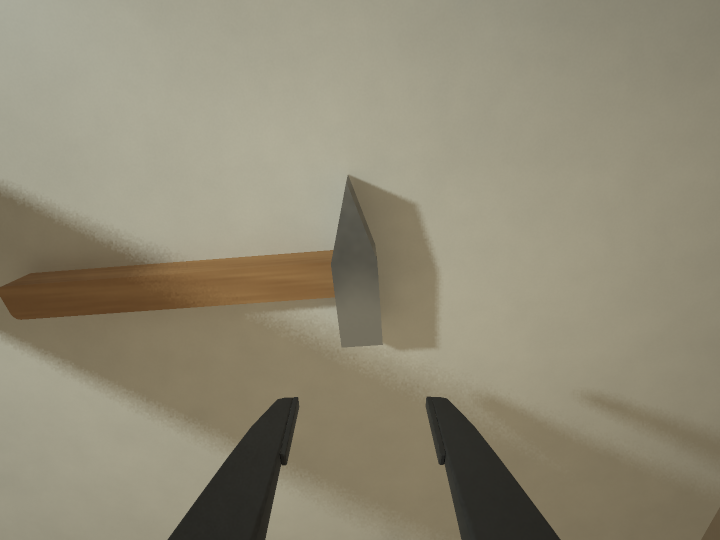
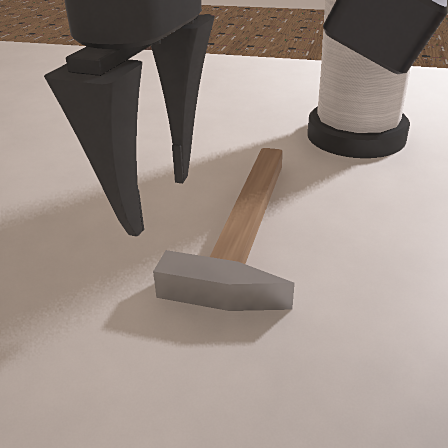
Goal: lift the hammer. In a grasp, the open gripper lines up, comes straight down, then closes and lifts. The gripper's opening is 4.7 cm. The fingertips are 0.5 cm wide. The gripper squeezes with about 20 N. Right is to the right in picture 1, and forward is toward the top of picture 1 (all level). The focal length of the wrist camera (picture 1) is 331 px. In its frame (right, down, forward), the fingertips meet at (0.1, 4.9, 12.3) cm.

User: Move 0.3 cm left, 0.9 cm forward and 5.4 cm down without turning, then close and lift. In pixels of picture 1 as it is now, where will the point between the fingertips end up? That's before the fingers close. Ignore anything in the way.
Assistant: (356, 306)

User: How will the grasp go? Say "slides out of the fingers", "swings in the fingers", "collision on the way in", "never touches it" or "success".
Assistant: success
